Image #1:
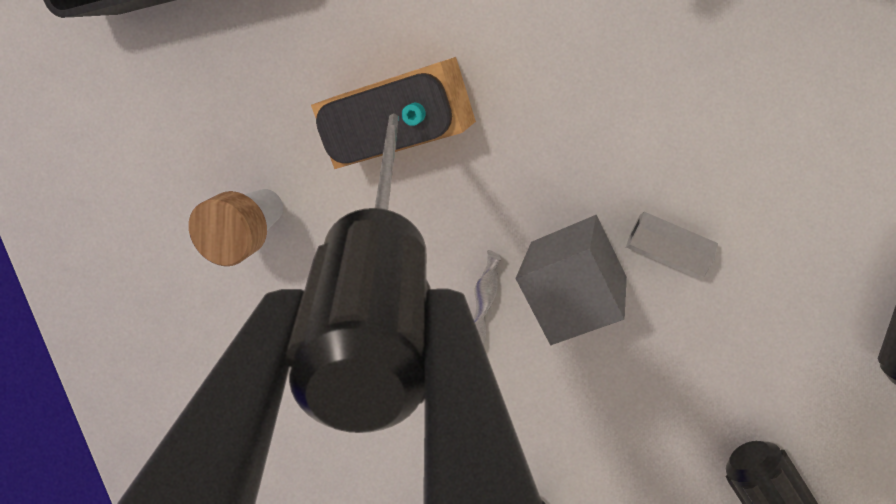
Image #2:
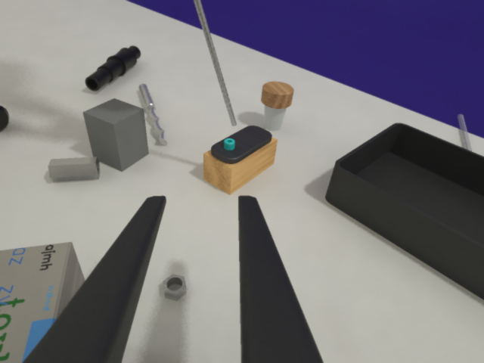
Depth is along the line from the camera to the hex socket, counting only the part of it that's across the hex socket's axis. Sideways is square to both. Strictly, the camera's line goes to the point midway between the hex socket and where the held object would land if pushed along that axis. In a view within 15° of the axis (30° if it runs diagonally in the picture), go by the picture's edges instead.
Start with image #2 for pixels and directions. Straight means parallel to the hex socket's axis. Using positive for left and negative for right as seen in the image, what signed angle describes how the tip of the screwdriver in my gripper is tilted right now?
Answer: -18°
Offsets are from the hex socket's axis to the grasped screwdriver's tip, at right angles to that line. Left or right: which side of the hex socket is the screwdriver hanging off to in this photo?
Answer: right
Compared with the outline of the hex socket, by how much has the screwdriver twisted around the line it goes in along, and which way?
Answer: Clockwise, 21°.
